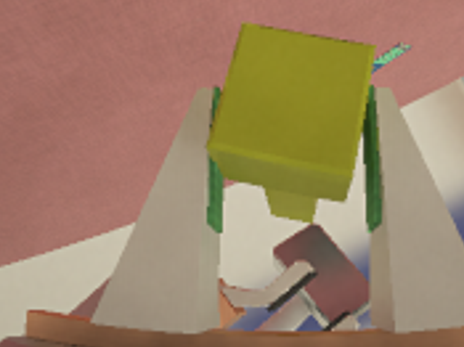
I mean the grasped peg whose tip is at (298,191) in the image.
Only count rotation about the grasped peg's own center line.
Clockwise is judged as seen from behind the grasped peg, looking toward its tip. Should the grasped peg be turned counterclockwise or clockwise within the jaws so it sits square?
Counterclockwise
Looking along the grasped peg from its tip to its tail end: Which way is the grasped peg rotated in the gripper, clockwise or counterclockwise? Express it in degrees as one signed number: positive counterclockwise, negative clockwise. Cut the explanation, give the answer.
12
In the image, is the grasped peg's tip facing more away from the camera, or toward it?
Away
